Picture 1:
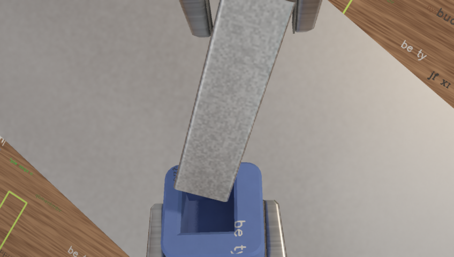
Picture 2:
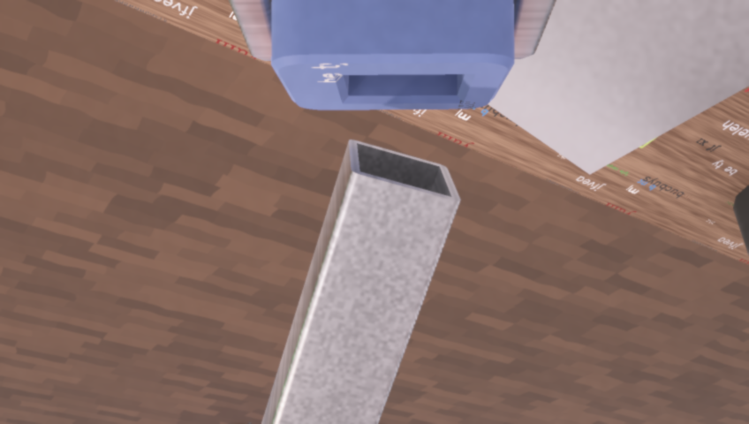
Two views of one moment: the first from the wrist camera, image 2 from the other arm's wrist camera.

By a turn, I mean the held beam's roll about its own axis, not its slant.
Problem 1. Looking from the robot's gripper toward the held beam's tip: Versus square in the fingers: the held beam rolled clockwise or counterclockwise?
clockwise
